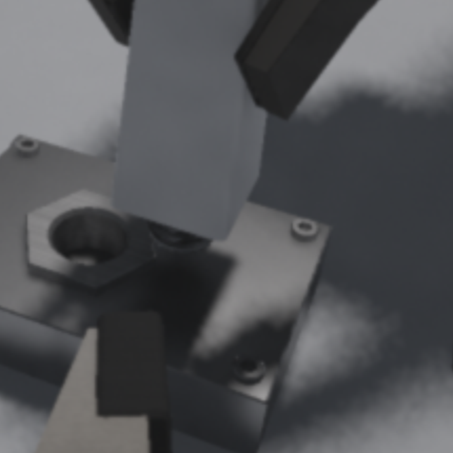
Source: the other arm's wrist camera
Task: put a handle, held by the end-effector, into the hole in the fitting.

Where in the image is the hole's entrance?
(89, 234)

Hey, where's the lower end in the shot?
(181, 230)

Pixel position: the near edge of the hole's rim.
(86, 260)

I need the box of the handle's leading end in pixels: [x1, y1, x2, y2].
[148, 208, 214, 253]

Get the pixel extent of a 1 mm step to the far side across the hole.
3.1

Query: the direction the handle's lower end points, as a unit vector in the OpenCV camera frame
[-0.05, 0.79, 0.61]

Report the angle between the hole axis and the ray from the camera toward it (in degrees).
47°

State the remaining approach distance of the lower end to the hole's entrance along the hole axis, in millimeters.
4.1 mm

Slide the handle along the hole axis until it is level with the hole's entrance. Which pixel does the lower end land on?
(179, 243)

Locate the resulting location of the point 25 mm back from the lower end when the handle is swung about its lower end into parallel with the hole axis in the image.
(191, 138)

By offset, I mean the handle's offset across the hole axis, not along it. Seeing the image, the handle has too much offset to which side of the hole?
The right

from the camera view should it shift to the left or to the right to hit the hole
to the left

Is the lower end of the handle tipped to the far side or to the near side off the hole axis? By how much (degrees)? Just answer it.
0°
